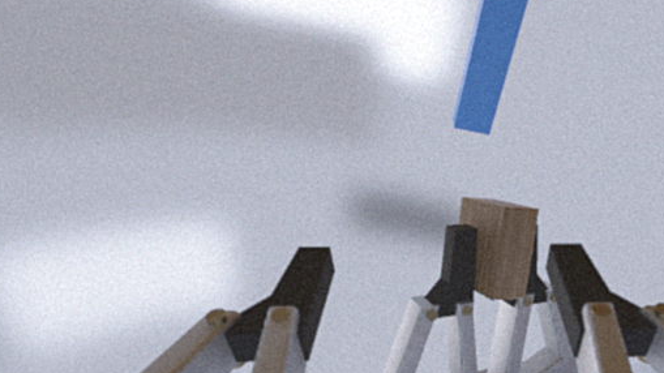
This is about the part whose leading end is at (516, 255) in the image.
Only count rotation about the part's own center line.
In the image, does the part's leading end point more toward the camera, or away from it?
toward
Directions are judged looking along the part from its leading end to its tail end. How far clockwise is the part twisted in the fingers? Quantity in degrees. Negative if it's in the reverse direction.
5
